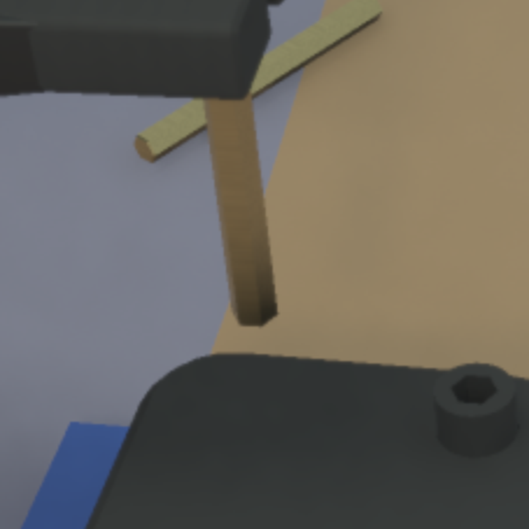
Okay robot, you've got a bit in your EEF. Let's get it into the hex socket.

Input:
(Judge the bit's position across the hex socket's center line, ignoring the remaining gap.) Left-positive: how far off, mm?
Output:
20 mm
